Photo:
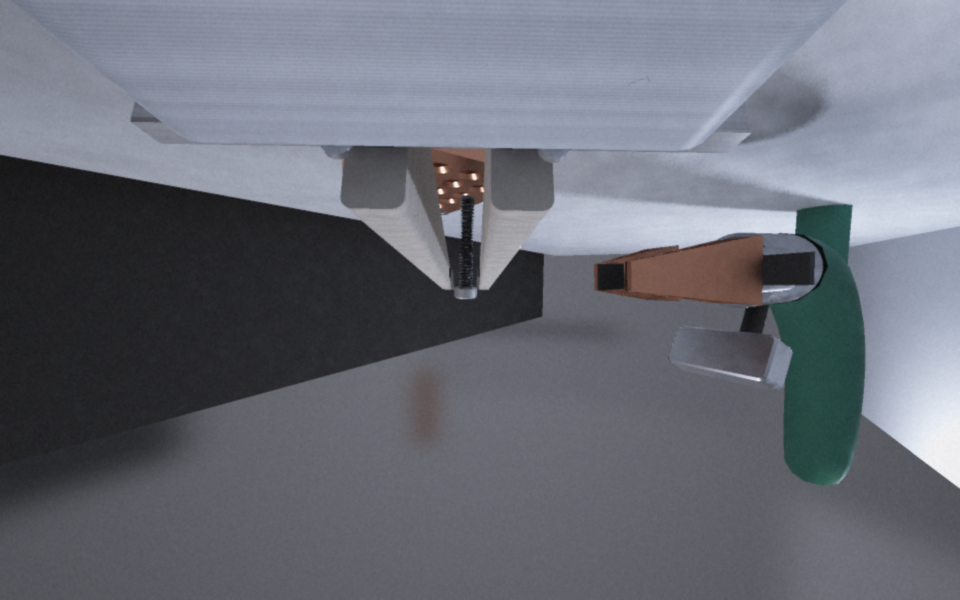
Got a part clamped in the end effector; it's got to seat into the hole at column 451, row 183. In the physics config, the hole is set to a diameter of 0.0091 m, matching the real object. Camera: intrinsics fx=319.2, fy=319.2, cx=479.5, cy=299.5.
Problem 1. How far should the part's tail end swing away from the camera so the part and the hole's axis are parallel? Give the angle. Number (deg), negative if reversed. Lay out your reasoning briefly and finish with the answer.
If it were straight, the part would be seen about 76° from end-on
It's seen about 83° from end-on
Its tail end leans 83 - 76 = 7° away from the camera, so its leading end points towards the camera
So: -7
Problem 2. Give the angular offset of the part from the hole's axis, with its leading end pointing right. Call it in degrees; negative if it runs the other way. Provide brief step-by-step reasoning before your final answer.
Leading end at (467, 195)
50 mm back along its center line: (465, 290)
If it were straight, that would be at (467, 291)
The difference has a component of 1.4 px left
At about 1.84 px/mm, that's 1.4 / 1.84 = 0.8 mm
Its tail end leans asin(0.8 / 50) = 1° that way, so its leading end points right
So: 1
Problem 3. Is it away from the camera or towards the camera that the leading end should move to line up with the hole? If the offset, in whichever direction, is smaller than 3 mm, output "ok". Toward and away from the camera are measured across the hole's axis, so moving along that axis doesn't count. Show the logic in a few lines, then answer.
Leading end at (467, 195), hole at (451, 183)
Gap along the axis ≈ 4.0 mm
Pushed straight in, it lands at (467, 188)
Its miss has a component of 4.1 px away from the camera
Scale that way ≈ 0.55 px/mm
Offset = 4.1 / 0.55 = 7.5 mm
So: towards
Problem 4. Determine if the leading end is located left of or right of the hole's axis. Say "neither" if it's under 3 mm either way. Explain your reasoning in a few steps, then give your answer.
Leading end at (467, 195), hole at (451, 183)
Gap along the axis ≈ 4.0 mm
Pushed straight in, it lands at (467, 188)
Its miss has a component of 16.2 px right
Scale that way ≈ 1.96 px/mm
Offset = 16.2 / 1.96 = 8.3 mm
So: right
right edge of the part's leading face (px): (475, 196)
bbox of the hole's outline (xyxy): [442, 180, 460, 186]
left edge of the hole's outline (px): (442, 183)
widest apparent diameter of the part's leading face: 15 px
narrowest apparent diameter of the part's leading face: 2 px
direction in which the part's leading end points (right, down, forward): [0.03, -0.98, -0.19]
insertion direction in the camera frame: [0.01, -1.00, -0.07]
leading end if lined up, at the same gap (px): (451, 191)
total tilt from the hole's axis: 7°
